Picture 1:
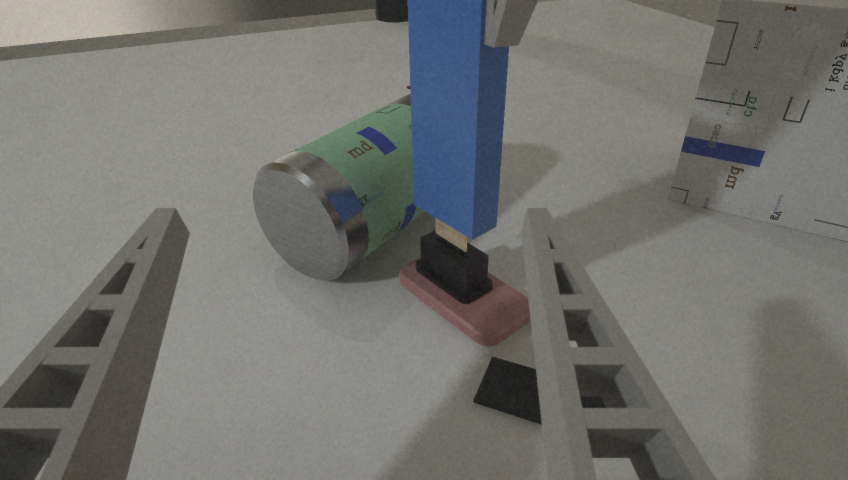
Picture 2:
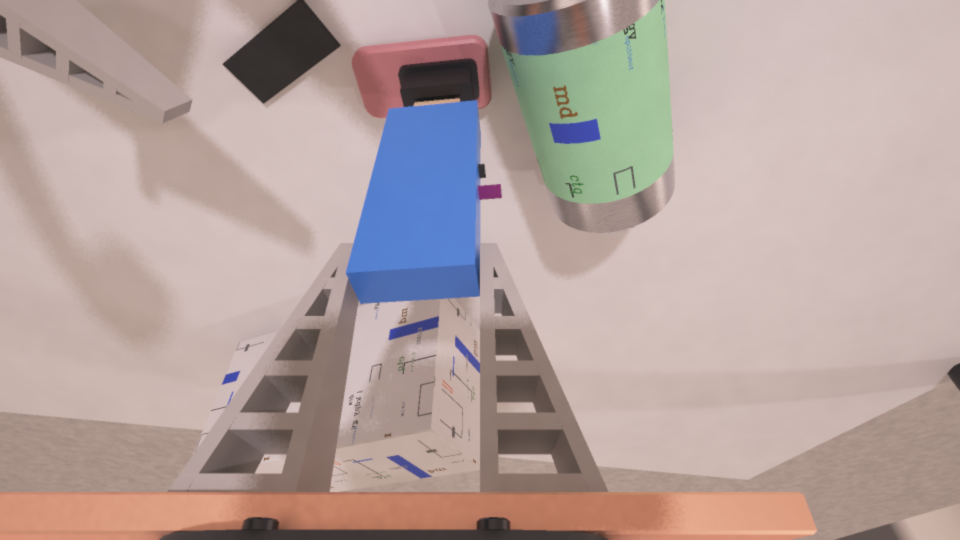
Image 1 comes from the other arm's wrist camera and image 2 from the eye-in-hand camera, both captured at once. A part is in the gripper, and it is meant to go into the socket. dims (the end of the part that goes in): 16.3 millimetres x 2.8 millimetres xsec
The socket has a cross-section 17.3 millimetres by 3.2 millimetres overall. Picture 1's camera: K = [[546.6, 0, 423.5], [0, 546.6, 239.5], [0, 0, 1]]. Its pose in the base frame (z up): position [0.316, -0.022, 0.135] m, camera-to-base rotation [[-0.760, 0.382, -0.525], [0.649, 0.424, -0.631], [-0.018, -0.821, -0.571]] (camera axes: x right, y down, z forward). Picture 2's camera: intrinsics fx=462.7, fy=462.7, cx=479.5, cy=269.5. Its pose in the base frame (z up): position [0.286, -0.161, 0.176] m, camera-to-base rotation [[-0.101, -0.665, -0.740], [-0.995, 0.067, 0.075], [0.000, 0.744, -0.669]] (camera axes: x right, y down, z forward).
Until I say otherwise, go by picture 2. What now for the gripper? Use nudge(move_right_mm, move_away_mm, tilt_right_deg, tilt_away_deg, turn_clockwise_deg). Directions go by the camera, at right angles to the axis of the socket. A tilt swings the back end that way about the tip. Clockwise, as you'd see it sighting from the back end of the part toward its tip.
nudge(-0.2, 0.0, 0, 0, 0)

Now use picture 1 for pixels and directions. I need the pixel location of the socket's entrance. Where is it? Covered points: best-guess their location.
(453, 246)

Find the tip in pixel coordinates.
(453, 241)

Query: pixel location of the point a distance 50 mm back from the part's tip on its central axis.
(455, 107)

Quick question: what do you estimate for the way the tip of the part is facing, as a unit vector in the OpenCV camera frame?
[0.02, 0.82, 0.57]

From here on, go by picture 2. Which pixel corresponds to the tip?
(437, 104)

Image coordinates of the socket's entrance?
(437, 100)

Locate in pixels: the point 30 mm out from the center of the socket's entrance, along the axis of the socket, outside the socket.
(431, 148)

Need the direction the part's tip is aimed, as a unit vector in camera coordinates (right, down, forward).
[0.00, -0.74, 0.67]

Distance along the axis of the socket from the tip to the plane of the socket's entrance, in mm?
2.3 mm

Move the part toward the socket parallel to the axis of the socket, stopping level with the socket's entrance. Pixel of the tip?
(438, 100)

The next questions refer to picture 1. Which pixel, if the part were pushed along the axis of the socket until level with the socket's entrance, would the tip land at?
(453, 246)

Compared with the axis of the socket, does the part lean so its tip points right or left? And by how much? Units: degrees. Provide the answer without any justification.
0°

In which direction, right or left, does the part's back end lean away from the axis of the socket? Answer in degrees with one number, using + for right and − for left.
0
